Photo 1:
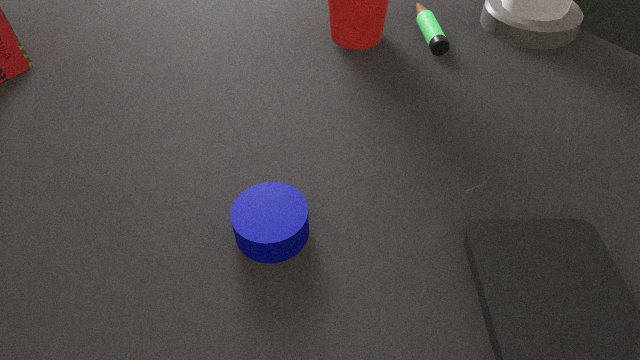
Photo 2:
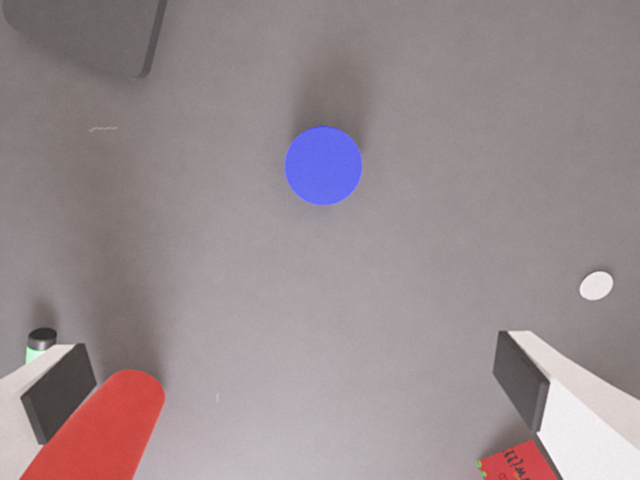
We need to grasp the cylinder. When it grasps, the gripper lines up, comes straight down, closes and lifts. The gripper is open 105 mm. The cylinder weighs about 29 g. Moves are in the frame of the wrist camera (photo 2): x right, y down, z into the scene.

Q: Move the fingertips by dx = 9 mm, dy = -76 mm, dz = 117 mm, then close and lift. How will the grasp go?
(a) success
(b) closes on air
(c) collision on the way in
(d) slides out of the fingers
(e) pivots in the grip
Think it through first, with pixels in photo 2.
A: Open fingertips: (233, 167) and (411, 160)
Their height above the table: 15 mm
Way in: clear.
The fingers overlap it by 6 mm from their tips.
Width at the pads: 44 mm
Once gripped, the pads press on it head-on.
Weight: about 29 g
Center of mass: (323, 165), 1 mm horizontally from the middle of where it's gripped
The pads can hold that.
Answer: a
